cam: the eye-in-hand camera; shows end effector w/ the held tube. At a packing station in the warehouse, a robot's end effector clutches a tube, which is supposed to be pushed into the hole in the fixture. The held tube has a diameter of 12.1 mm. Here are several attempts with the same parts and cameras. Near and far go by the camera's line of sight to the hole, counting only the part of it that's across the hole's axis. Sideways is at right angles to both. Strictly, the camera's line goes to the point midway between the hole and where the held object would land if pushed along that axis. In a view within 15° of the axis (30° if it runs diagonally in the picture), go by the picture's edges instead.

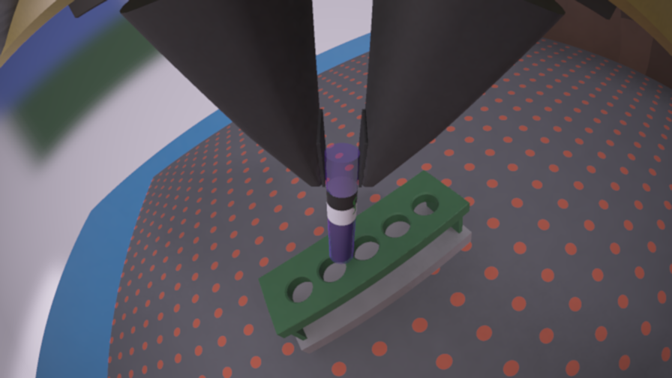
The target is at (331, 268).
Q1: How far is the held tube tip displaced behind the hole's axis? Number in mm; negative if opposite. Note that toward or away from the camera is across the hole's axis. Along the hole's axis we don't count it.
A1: 1.6
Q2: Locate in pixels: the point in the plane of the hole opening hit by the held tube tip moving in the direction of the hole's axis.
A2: (342, 257)

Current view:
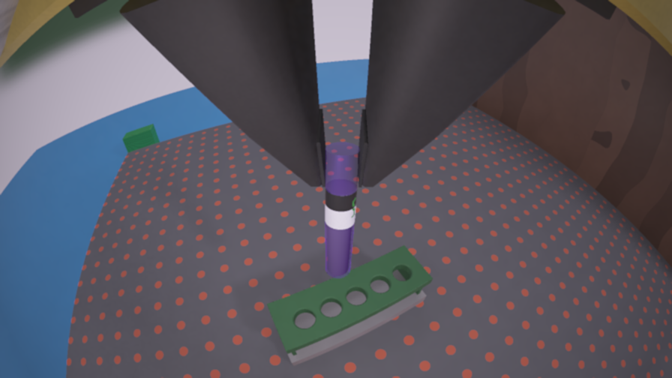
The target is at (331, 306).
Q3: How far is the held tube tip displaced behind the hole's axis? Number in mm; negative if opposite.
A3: -8.7
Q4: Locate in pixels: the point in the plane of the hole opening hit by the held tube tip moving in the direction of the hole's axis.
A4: (338, 317)

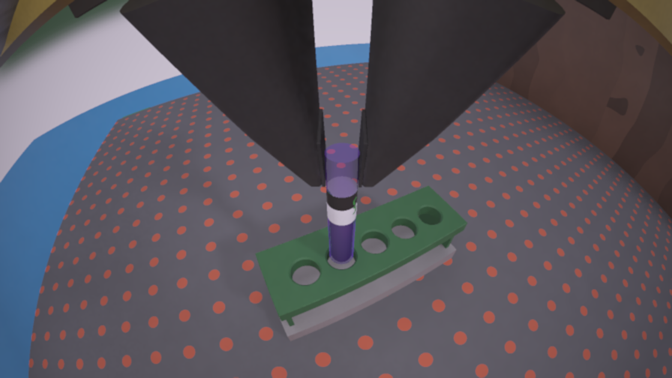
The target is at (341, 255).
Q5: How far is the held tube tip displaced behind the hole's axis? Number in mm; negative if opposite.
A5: 0.0
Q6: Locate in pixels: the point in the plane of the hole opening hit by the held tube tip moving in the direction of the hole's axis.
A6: (341, 255)

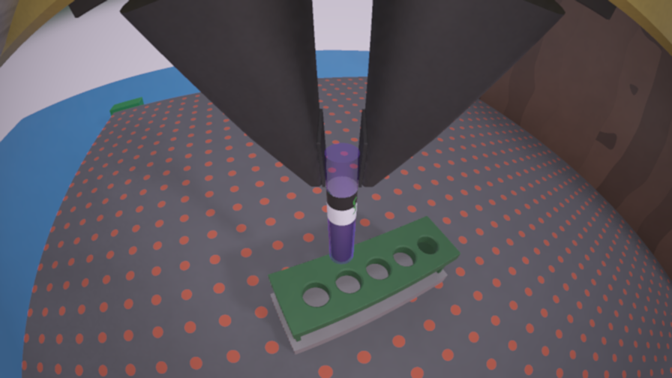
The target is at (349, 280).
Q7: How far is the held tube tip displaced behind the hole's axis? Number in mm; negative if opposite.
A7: 2.8
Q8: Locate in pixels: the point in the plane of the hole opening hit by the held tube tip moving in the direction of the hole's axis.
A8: (337, 273)

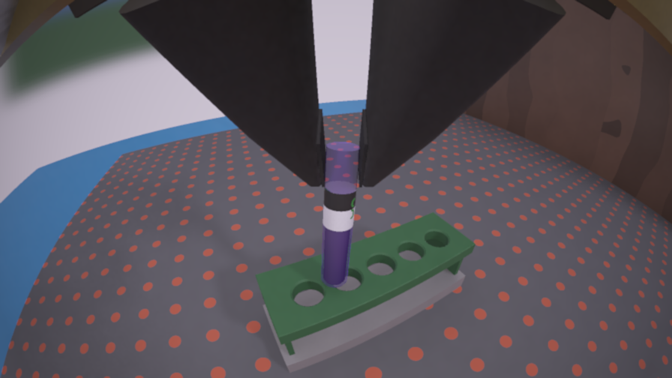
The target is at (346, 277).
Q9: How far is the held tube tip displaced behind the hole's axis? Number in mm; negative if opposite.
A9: -3.8
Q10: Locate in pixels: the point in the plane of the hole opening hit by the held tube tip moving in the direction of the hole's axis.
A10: (334, 283)

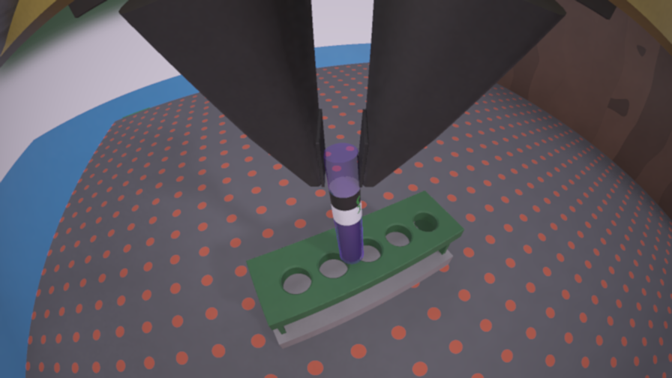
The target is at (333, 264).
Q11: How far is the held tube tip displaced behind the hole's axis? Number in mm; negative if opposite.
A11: 5.2
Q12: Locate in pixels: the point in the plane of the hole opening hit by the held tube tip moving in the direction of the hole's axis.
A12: (351, 255)

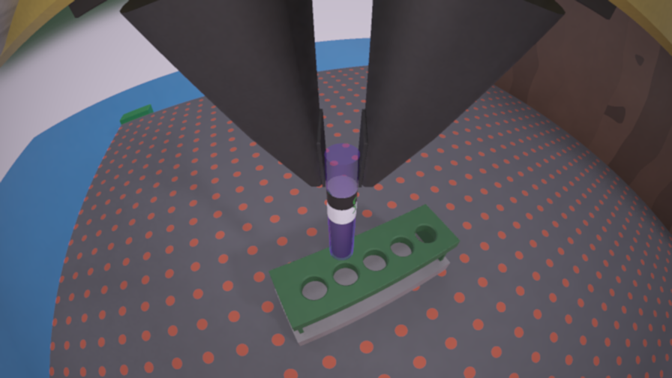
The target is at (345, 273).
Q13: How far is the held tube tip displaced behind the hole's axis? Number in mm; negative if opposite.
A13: 1.7
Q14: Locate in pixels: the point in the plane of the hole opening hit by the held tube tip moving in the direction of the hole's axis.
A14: (341, 270)

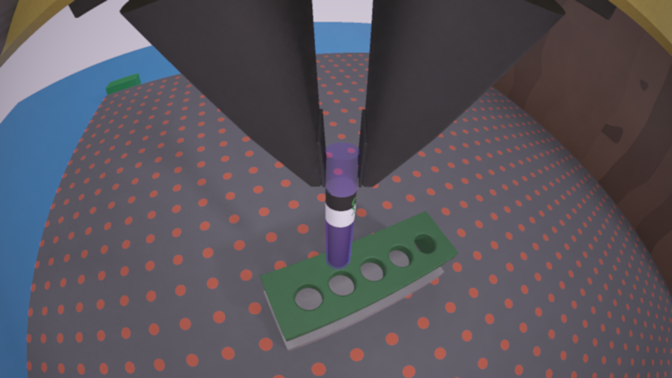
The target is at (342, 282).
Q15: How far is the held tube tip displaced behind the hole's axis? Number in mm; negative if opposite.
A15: 3.7
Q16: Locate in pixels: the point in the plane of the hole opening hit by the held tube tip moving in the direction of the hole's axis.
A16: (334, 274)
